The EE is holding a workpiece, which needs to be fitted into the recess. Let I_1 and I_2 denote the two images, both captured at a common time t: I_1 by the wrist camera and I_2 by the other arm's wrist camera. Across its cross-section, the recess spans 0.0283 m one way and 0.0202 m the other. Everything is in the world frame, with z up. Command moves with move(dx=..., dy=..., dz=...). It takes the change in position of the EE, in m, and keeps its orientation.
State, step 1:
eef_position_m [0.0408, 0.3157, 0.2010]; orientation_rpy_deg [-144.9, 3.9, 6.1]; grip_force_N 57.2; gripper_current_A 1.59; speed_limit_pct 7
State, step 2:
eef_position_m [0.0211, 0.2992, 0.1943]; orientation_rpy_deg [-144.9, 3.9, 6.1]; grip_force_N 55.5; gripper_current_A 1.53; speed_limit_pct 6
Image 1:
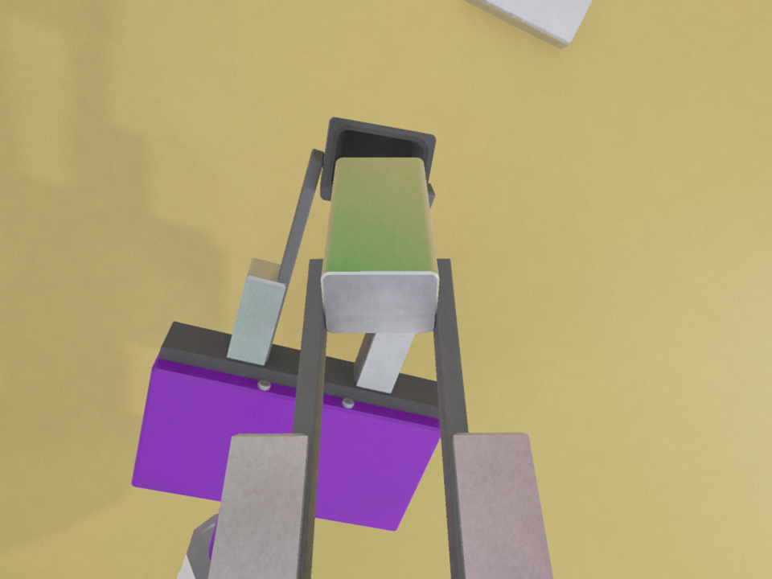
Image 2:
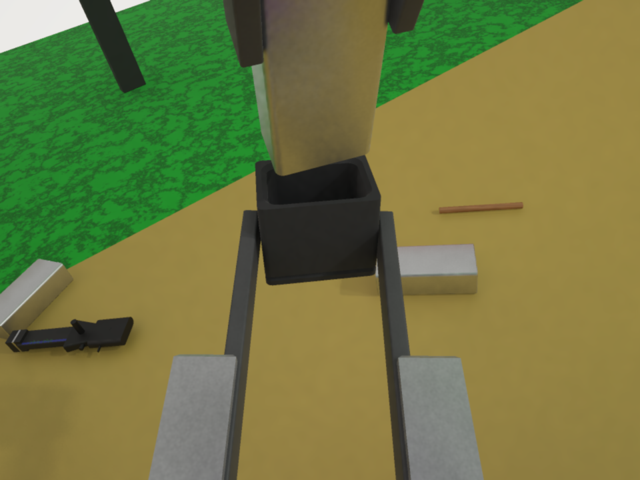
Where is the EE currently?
[0.0211, 0.2992, 0.1943]
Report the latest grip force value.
55.5 N
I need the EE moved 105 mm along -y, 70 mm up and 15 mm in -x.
move(dx=-0.0150, dy=-0.1050, dz=0.0700)
